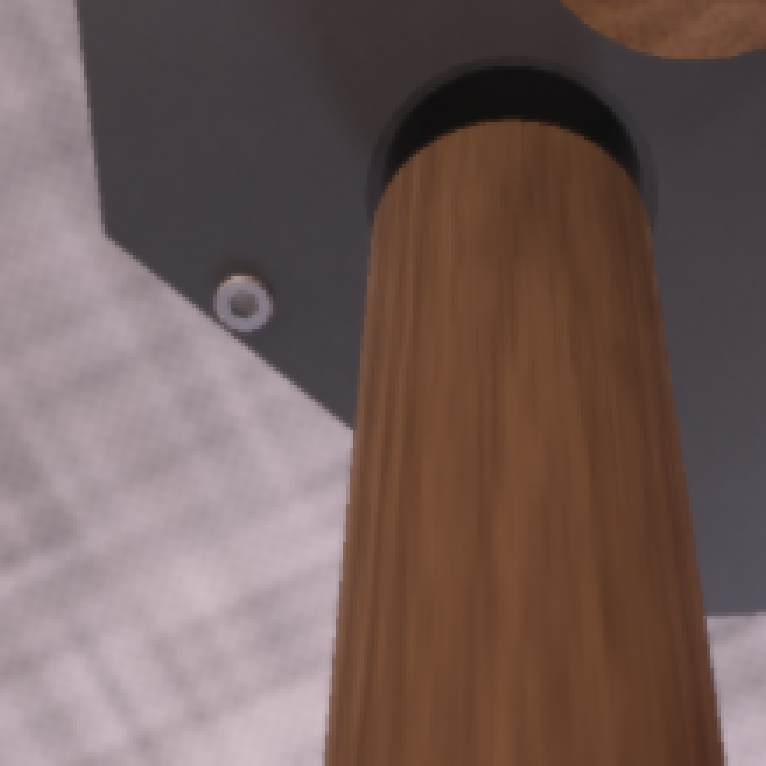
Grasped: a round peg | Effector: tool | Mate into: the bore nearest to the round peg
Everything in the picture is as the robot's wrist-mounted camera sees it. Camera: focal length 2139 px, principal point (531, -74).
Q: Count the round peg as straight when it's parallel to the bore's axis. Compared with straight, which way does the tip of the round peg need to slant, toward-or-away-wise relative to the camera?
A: Away from the camera
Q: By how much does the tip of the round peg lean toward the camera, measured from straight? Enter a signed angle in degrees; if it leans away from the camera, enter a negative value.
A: 10°
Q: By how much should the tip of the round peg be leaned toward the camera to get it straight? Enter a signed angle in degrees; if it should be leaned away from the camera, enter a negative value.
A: -10°
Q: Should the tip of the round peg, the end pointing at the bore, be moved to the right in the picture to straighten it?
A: Yes
